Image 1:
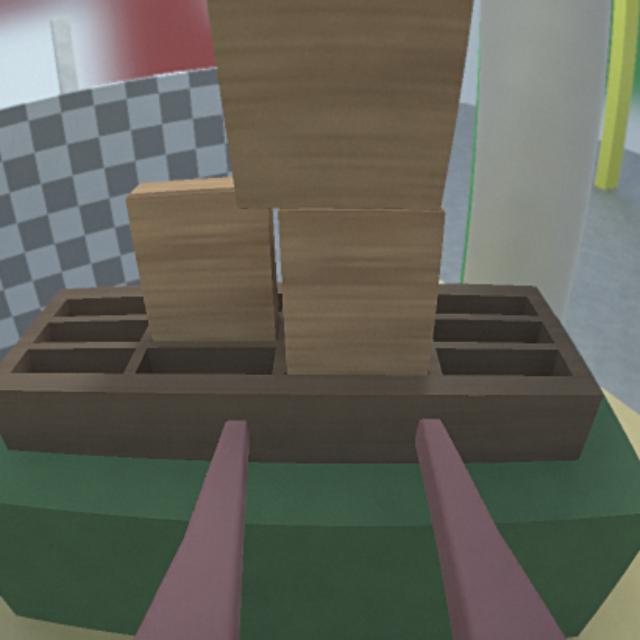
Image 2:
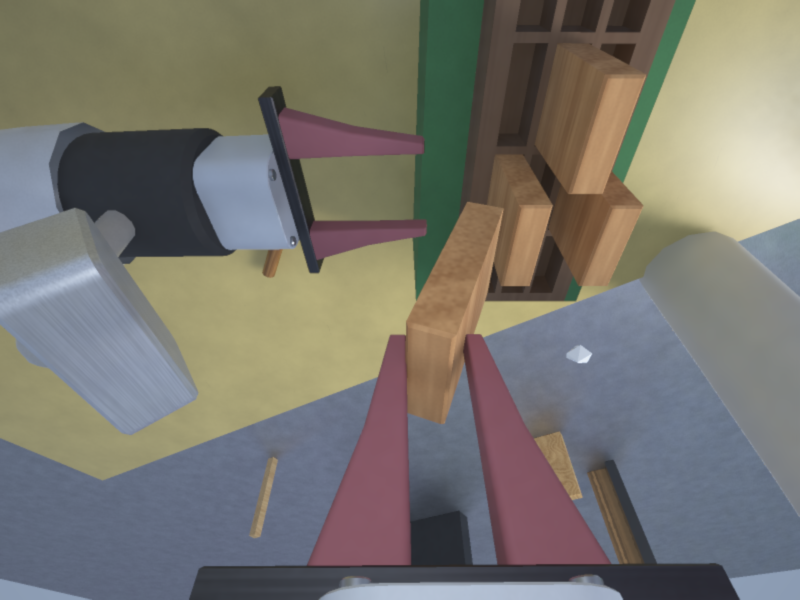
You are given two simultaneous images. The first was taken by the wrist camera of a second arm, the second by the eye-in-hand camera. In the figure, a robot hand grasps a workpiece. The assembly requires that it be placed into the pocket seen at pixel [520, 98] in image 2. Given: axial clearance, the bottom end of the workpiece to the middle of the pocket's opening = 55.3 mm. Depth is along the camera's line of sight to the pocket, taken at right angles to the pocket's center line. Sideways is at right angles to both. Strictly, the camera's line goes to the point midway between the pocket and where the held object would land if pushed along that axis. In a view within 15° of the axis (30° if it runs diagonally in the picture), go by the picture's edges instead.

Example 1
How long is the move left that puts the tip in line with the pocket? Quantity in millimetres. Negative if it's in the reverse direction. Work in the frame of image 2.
-37.2

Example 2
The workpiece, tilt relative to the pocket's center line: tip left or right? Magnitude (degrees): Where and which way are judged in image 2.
18 deg right

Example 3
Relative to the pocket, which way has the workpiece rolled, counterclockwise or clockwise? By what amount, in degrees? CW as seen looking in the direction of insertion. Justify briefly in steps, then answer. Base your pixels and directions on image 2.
Across its tip, its midline runs from (464, 247) to (492, 253)
Matched to the pocket, that would run from (464, 247) to (492, 253)
So it's rolled about 0°
So: 0 deg

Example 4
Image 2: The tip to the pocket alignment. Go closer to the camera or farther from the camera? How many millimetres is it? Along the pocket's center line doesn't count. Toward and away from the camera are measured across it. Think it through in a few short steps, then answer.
Image 2: tip at (478, 250), pocket at (520, 98)
Image 1: tip at (338, 191), pocket at (205, 360)
Let g be the gap along the axis, d the offset away from image 2's camera, and s the offset to the right in image 2
s ≈ -37.2 mm
In image 2 it looks 30.3 mm out along the axis: 0.36 g + 0.9 d + 0.25 s = 30.3
In image 1 it looks 29.1 mm out along the axis: 0.83 g + 0.15 d + 0.54 s = 29.1
Solving: g = 55.3 mm, d = 21.9 mm
So: 21.9 mm closer
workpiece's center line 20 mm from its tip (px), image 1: (339, 103)
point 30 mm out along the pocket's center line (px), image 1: (191, 265)
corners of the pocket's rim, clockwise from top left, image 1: (147, 347), (276, 347), (272, 374), (134, 373)
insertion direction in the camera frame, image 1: [0.04, 0.81, 0.59]
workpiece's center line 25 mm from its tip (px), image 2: (461, 291)
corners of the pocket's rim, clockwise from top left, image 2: (513, 42), (548, 43), (526, 146), (496, 146)
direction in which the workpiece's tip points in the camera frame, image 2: [0.35, -0.63, 0.69]
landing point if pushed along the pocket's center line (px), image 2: (460, 183)
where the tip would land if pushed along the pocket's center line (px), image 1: (337, 407)

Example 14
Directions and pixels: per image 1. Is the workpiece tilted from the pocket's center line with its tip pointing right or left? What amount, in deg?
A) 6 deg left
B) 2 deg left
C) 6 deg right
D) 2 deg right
D
